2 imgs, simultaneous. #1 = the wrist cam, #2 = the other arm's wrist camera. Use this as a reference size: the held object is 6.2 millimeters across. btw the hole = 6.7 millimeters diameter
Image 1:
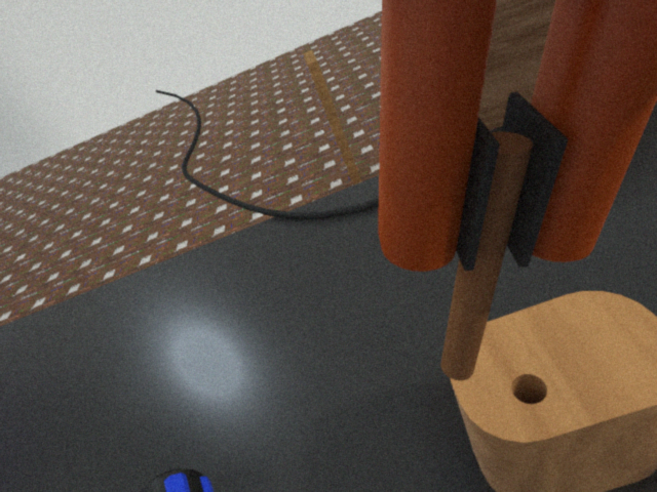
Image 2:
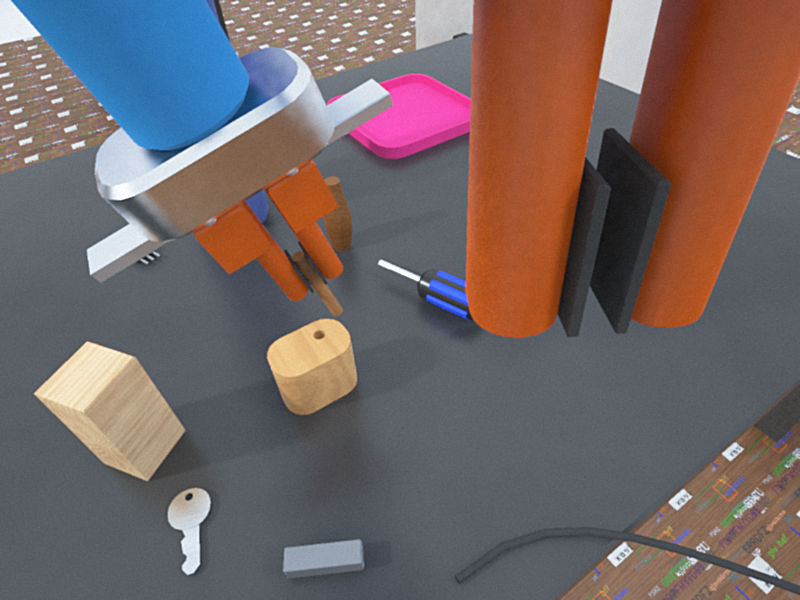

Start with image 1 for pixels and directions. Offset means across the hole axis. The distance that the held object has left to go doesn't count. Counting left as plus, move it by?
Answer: -12.4 mm
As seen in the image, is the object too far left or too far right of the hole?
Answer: Too far left
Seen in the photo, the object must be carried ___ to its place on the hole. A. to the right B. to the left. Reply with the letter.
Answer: A
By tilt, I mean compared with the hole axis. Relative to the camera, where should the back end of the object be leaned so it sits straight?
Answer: Toward the camera
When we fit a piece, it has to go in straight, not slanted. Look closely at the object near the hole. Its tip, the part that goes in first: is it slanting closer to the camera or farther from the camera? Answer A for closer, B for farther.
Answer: A
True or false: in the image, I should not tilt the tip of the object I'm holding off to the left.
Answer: True
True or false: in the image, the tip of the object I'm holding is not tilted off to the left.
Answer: False
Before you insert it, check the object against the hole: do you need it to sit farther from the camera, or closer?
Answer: Farther
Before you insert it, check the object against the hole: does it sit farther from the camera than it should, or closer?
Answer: Closer
